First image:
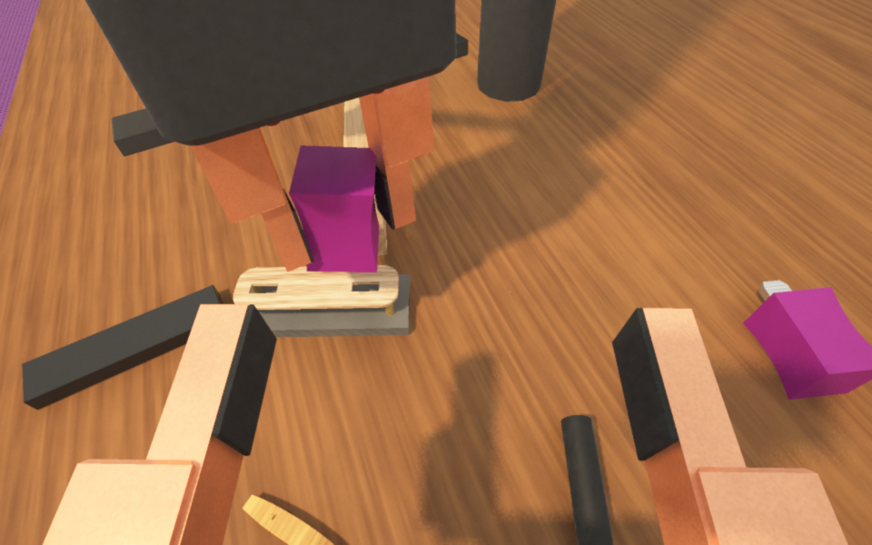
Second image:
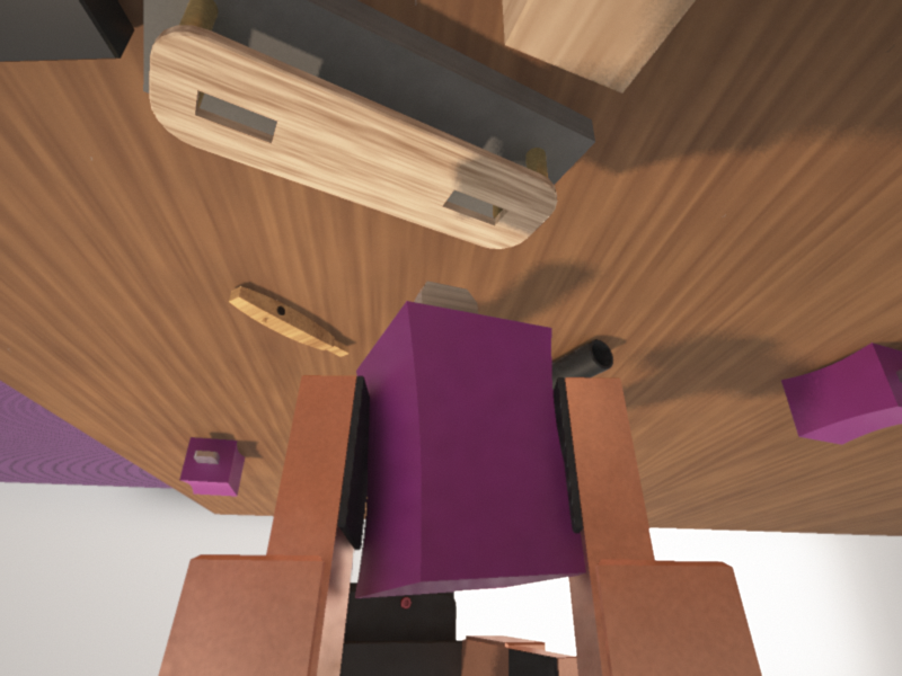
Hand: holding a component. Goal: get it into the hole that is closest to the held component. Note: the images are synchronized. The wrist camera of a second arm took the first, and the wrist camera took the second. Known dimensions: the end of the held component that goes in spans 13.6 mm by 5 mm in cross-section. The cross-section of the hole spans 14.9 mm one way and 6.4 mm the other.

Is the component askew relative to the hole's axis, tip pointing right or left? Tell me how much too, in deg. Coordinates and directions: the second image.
left, 5°
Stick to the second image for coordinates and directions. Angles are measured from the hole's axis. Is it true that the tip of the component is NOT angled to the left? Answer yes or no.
no
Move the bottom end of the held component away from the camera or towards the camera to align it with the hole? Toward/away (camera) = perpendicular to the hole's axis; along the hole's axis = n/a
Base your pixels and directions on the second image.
towards
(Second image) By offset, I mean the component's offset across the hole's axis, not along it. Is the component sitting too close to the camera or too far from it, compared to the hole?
Too far
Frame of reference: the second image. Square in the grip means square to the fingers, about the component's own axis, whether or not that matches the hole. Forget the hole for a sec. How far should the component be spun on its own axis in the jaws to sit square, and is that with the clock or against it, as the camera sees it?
26 degrees against the clock
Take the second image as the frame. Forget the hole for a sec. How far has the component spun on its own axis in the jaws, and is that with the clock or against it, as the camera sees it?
26 degrees with the clock
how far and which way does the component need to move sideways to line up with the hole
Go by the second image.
7.2 mm right
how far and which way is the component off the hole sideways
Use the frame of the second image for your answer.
7.2 mm left
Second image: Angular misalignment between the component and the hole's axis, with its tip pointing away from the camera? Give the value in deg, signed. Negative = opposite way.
0
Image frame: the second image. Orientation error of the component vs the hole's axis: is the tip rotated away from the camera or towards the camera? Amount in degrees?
0°
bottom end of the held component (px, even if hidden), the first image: [347, 268]
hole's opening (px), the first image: [365, 286]
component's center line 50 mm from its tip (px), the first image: [337, 190]
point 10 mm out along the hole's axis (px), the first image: [362, 275]
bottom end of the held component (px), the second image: [443, 289]
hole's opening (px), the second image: [475, 208]
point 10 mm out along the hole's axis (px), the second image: [475, 241]
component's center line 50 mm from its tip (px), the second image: [464, 520]
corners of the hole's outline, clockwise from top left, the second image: [454, 189], [508, 210], [494, 226], [441, 206]
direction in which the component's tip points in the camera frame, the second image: [-0.08, -0.88, 0.47]
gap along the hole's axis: 22.3 mm
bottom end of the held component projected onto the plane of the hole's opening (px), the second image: [445, 213]
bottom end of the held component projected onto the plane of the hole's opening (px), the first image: [354, 294]
